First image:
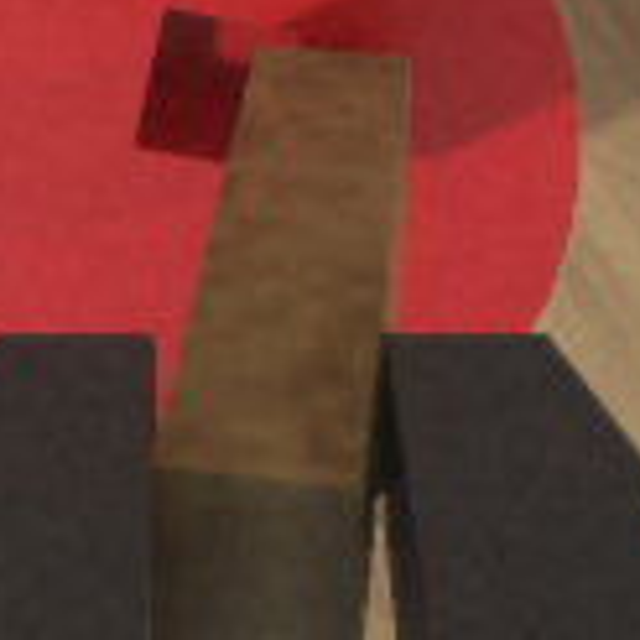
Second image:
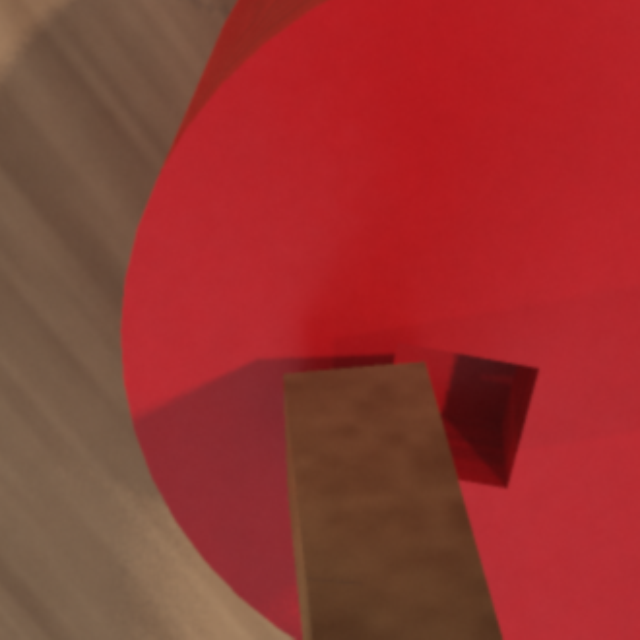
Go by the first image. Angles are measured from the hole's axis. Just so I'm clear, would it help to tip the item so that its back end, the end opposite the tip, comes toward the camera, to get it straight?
No
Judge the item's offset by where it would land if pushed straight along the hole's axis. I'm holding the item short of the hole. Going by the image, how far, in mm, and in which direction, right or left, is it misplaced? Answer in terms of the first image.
5 mm, right
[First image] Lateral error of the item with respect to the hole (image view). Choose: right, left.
Right
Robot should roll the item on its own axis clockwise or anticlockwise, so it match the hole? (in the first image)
clockwise
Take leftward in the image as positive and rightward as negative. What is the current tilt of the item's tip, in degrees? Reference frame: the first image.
-8°
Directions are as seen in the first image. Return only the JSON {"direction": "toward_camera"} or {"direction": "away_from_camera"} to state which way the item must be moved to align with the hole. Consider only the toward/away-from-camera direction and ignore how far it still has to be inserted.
{"direction": "toward_camera"}
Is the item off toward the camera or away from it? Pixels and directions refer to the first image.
away
